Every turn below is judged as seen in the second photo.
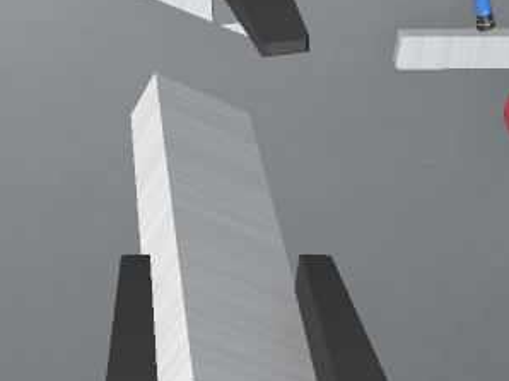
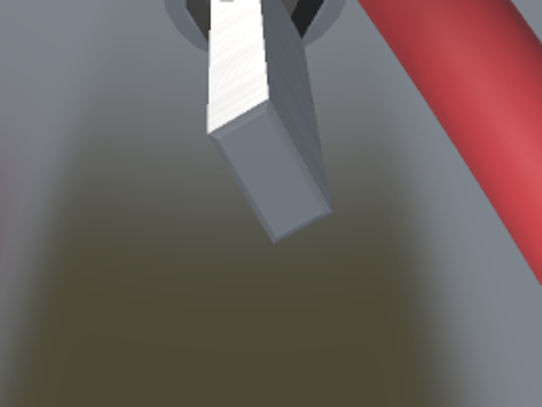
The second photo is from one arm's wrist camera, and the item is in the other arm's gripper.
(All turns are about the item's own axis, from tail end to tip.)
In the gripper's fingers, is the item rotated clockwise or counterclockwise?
Counterclockwise
